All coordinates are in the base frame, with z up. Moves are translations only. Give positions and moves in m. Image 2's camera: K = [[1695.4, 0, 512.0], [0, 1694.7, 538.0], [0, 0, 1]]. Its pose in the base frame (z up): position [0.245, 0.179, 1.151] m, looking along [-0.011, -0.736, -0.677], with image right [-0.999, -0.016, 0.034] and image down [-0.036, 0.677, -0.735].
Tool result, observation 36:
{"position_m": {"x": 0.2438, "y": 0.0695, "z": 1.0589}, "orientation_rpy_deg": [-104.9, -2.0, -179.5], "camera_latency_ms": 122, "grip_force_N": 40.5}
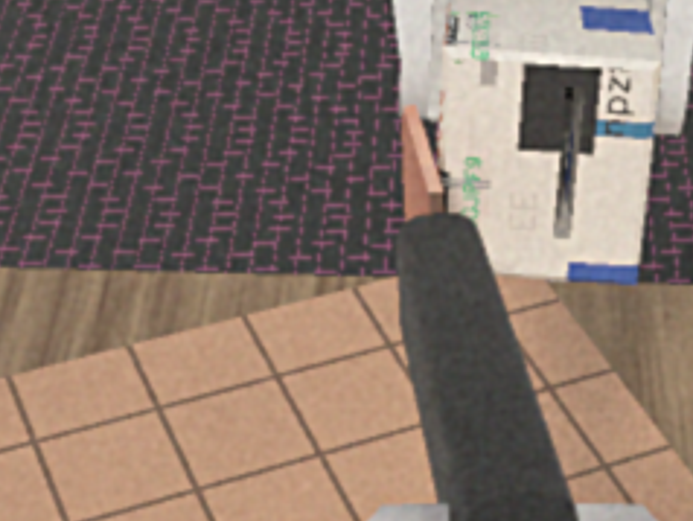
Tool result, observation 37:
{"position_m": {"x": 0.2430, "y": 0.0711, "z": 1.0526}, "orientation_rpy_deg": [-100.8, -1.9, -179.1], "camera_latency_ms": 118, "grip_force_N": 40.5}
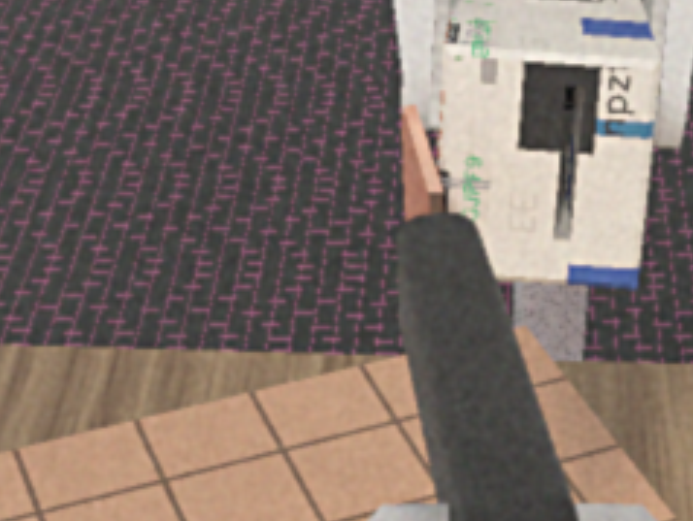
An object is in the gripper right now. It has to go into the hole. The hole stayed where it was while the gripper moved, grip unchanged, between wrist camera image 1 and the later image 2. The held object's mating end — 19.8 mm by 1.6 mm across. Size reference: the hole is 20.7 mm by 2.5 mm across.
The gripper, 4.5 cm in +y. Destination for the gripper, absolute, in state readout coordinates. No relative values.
{"x": 0.2430, "y": 0.1161, "z": 1.0526}
